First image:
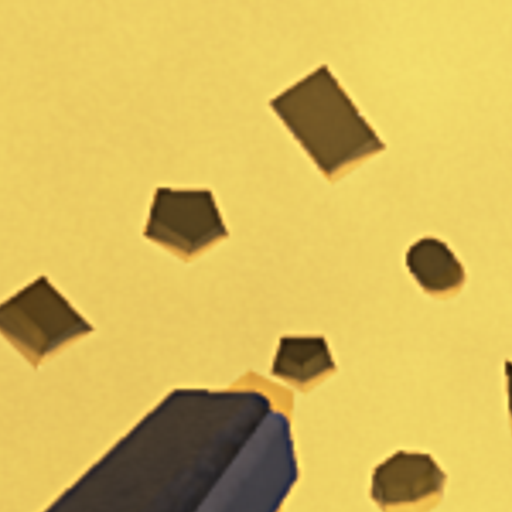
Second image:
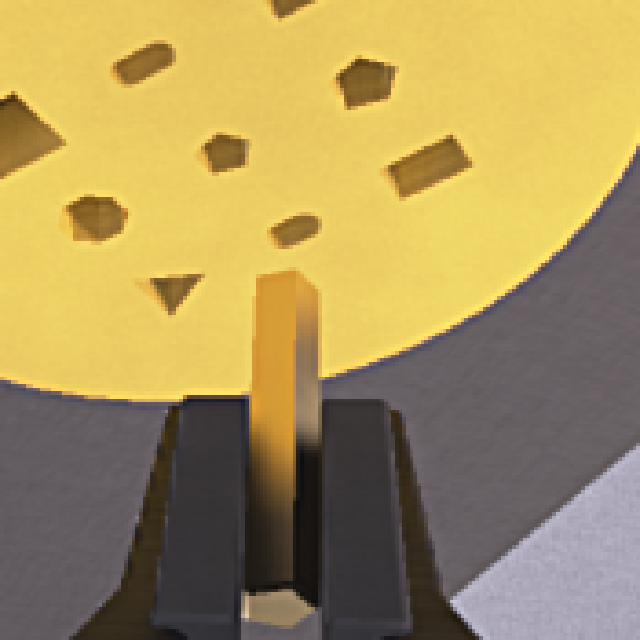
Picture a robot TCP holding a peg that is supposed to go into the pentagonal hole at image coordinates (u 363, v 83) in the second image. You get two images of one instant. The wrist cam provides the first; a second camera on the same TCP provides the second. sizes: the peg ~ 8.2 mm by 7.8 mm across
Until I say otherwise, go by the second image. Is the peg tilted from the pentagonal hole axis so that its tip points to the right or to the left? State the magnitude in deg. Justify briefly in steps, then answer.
Tip at x=284, y=288
30 mm back along its center line: x=280, y=490
If it were straight, that would be at x=328, y=505
The difference has a component of 41.3 px to the left
At about 9.35 px/mm, that's 41.3 / 9.35 = 4.4 mm
Its rear end leans asin(4.4 / 30) = 8° that way, so its tip points to the right
Final answer: 8 degrees right
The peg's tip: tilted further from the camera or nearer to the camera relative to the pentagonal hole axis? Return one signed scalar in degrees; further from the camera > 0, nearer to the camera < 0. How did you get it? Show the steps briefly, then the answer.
If it were straight, the peg would be seen about 52° from end-on
It's seen about 45° from end-on
Its rear end leans 52 - 45 = 7° nearer to the camera, so its tip points further from the camera
Final answer: 7
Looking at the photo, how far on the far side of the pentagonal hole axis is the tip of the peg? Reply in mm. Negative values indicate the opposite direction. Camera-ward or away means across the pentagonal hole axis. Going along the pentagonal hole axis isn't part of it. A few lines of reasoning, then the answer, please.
Tip at x=284, y=288, pentagonal hole at x=363, y=83
Gap along the axis ≈ 28.8 mm
Pushed straight in, it lands at x=251, y=124
Its miss has a component of 12.5 px further from the camera
Scale that way ≈ 5.22 px/mm
Offset = 12.5 / 5.22 = 2.4 mm
Final answer: 2.4
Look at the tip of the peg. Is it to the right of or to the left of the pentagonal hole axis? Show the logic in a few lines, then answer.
Tip at x=284, y=288, pentagonal hole at x=363, y=83
Gap along the axis ≈ 28.8 mm
Pushed straight in, it lands at x=251, y=124
Its miss has a component of 118.8 px to the left
Scale that way ≈ 7.4 px/mm
Offset = 118.8 / 7.4 = 16.1 mm
Final answer: left
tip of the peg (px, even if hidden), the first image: x=256, y=403
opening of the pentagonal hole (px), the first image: x=185, y=222
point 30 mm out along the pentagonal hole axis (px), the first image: x=173, y=271
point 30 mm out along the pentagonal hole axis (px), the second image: x=413, y=253
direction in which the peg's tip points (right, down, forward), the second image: [0.05, -0.66, 0.75]
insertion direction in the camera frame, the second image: [-0.13, -0.72, 0.68]
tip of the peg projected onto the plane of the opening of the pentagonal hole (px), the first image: x=255, y=338
